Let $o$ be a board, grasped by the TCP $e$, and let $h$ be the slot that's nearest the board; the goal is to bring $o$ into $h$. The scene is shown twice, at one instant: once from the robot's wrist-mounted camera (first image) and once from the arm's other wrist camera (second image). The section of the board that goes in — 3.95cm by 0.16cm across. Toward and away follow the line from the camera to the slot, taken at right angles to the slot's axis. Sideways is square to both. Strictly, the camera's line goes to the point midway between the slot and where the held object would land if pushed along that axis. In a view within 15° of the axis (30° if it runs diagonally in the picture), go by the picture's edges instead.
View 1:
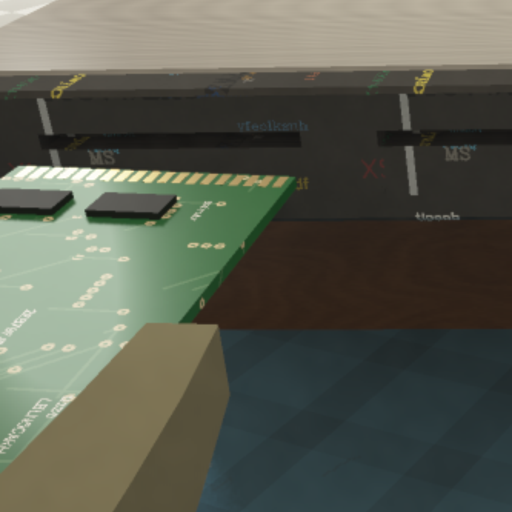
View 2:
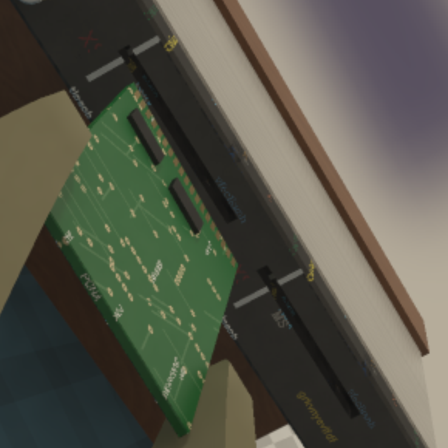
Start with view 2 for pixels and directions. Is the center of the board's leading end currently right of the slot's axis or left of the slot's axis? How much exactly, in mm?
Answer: 4 mm right
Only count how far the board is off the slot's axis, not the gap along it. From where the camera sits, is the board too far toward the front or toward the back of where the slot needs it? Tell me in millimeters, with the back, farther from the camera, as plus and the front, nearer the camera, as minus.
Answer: +2 mm
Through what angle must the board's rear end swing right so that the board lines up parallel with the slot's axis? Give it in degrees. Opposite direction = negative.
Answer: 2
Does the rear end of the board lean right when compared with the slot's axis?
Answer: no
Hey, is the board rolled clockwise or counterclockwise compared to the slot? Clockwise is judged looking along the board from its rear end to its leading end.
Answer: clockwise
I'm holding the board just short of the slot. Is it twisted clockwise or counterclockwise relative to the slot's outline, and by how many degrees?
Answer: Clockwise, 2 degrees.
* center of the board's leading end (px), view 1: (158, 176)
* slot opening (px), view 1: (169, 140)
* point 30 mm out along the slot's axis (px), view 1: (79, 221)
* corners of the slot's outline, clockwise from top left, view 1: (37, 134), (299, 131), (301, 147), (41, 150)
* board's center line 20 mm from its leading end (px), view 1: (90, 238)
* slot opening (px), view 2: (179, 137)
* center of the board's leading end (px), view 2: (183, 177)
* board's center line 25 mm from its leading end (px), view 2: (162, 219)
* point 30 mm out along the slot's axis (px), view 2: (158, 182)
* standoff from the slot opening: 15 mm
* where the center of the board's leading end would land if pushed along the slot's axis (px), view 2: (193, 155)
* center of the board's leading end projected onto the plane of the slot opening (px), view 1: (198, 138)
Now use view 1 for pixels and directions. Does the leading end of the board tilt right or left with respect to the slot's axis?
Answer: right
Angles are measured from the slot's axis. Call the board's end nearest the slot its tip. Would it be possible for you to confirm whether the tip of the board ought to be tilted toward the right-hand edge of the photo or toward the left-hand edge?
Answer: It ought to be tilted toward the left-hand edge.
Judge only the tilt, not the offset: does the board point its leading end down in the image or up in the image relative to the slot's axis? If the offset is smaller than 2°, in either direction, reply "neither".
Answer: neither
